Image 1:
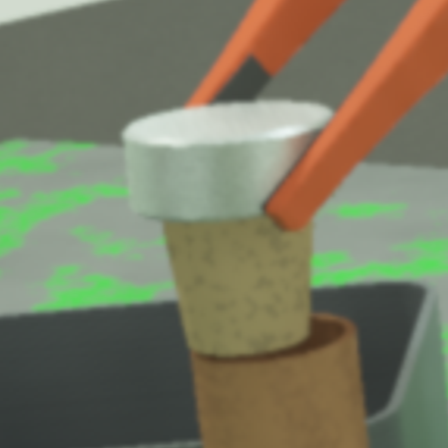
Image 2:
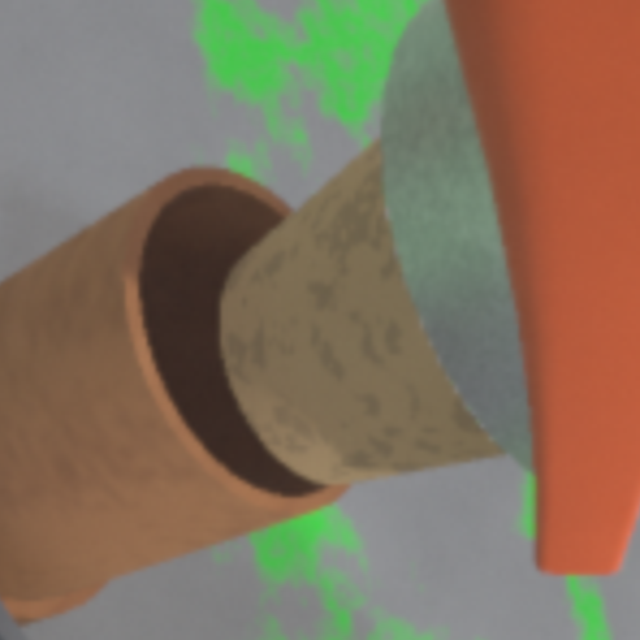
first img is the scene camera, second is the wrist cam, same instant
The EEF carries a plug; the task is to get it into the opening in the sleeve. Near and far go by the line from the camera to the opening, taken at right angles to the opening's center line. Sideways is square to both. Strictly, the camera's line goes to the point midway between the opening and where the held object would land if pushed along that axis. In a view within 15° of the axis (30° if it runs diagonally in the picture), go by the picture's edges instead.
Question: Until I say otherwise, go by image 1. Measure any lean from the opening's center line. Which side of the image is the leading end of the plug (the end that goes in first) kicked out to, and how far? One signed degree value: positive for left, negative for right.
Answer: 2°
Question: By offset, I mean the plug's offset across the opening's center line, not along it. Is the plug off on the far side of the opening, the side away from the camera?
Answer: No
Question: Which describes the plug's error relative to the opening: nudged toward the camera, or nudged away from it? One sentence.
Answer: It's nudged toward the camera.
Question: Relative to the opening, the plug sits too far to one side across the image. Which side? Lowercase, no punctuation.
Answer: left
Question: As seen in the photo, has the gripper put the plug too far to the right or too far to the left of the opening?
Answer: It has put it too far to the left.
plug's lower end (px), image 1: [248, 338]
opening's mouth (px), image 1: [273, 338]
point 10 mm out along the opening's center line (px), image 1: [267, 291]
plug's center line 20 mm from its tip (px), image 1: [240, 241]
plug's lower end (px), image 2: [313, 366]
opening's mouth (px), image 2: [262, 344]
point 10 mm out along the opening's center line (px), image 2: [336, 309]
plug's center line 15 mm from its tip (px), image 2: [424, 313]
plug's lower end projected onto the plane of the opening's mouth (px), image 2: [302, 371]
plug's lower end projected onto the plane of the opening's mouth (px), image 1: [249, 345]
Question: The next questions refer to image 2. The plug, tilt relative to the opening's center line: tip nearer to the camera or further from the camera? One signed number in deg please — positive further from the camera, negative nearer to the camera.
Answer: 2
